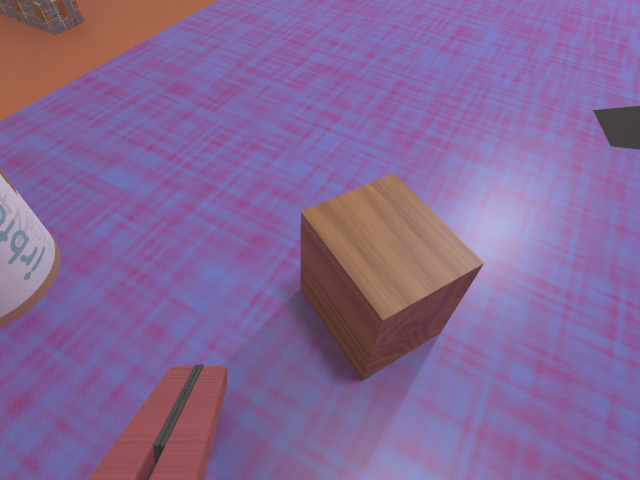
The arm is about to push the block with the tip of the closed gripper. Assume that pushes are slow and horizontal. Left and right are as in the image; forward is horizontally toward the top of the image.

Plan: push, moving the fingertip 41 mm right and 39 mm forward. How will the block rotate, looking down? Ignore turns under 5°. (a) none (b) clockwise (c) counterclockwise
b

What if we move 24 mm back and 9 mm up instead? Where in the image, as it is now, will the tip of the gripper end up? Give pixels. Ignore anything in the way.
(175, 457)

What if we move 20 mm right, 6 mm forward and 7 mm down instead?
(268, 364)
